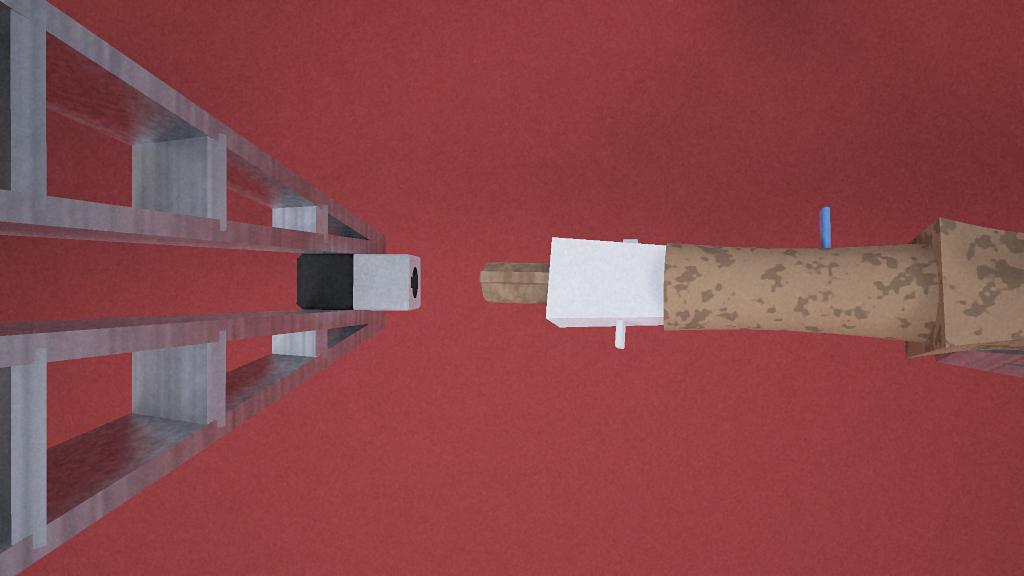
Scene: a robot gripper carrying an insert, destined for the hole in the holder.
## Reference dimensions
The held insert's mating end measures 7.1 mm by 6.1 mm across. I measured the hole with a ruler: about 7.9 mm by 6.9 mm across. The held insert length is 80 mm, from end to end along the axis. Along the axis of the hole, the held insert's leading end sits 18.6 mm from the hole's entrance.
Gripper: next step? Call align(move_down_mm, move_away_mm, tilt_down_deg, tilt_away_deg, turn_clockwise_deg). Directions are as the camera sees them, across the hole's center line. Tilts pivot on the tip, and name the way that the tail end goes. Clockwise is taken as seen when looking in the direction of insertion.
align(0.2, 38.6, -1, 17, -12)
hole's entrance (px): [415, 282]
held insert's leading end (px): [488, 282]
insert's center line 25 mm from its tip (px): [656, 286]
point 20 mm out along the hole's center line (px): [506, 283]
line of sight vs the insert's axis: 70 deg
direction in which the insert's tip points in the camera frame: [-0.95, -0.03, 0.31]
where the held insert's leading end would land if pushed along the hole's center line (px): [367, 281]
